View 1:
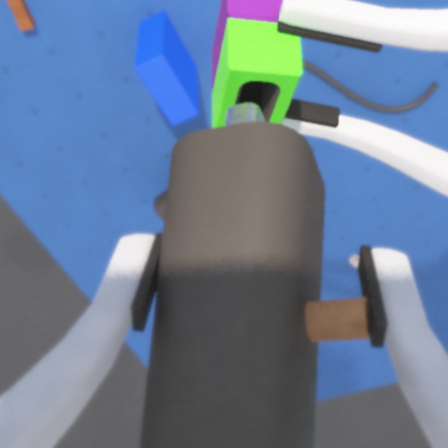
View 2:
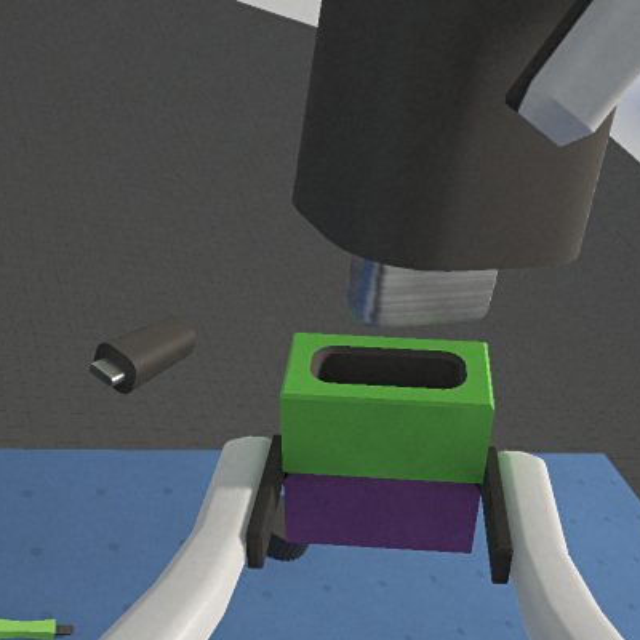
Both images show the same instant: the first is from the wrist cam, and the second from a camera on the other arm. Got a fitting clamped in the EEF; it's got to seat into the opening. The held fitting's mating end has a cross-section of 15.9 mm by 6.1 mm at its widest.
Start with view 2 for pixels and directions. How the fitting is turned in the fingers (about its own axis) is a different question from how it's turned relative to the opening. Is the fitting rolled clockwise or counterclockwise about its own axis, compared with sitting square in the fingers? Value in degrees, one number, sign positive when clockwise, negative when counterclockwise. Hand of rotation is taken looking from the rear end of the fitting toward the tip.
-18
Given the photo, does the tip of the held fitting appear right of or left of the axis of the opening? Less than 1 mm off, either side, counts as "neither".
Right
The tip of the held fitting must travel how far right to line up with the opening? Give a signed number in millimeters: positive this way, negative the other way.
-3
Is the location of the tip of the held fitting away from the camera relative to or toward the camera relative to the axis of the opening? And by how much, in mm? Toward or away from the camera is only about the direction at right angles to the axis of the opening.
Away, 1 mm
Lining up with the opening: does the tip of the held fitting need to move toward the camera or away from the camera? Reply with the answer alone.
Toward
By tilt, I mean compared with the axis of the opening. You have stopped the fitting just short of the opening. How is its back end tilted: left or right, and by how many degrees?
Right, 6°
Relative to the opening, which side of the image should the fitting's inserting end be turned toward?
Right
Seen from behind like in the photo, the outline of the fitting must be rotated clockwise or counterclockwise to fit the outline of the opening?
clockwise
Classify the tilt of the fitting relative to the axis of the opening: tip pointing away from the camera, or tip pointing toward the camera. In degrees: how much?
Toward, 6°
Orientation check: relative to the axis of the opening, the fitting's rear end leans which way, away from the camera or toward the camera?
Away
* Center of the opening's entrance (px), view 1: (253, 109)
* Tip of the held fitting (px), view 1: (253, 132)
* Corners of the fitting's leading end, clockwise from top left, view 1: (224, 106), (256, 100), (280, 155), (251, 160)
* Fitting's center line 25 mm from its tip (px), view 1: (244, 253)
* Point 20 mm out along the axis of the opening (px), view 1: (256, 205)
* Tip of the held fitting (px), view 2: (416, 312)
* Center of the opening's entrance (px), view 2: (388, 366)
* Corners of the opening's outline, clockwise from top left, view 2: (319, 347), (459, 354), (461, 386), (313, 378)
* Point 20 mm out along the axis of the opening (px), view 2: (398, 194)
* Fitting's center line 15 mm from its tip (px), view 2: (444, 172)
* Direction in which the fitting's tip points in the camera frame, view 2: [-0.14, 0.83, 0.54]
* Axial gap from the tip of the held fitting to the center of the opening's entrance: 7 mm
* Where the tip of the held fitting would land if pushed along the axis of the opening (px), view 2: (412, 364)
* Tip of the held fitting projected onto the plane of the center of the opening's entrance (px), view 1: (252, 101)
